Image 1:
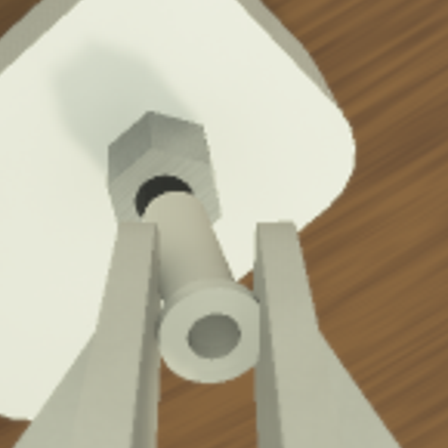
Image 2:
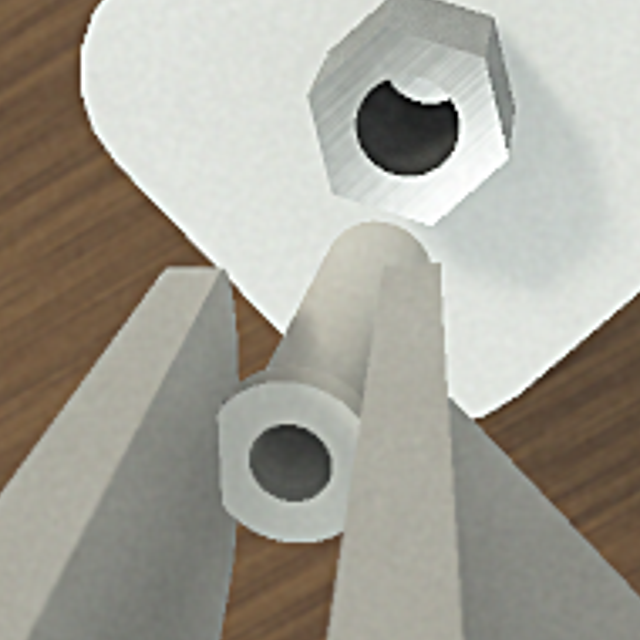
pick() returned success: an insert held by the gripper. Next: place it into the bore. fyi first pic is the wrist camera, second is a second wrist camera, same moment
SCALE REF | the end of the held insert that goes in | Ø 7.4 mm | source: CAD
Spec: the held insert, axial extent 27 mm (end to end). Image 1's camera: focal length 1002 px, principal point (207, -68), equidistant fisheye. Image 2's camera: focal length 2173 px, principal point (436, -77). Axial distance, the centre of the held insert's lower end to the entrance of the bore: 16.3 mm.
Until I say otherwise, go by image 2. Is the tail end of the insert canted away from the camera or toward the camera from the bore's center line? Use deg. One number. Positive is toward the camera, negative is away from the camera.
-5
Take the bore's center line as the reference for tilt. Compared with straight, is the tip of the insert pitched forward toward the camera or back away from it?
The tip is pitched forward toward the camera.
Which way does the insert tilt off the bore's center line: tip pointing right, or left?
Right
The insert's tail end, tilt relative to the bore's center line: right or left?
Left
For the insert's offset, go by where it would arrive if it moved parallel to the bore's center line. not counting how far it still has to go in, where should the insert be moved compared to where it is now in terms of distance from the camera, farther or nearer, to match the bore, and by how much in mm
nearer, 5.6 mm
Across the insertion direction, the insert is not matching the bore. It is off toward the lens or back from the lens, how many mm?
Back from the lens, 5.6 mm.
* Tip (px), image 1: (174, 221)
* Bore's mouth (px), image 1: (164, 202)
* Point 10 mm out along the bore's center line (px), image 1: (167, 238)
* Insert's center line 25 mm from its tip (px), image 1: (211, 327)
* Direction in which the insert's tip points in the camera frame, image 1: [-0.16, -0.12, 0.98]
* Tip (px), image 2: (378, 272)
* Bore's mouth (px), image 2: (407, 126)
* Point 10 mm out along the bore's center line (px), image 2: (395, 165)
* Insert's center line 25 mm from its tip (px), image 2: (297, 448)
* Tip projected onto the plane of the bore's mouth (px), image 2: (400, 198)
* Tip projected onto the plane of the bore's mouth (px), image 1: (169, 163)
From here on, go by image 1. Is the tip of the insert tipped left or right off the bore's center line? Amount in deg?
Left, 5°
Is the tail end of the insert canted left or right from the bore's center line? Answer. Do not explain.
Right
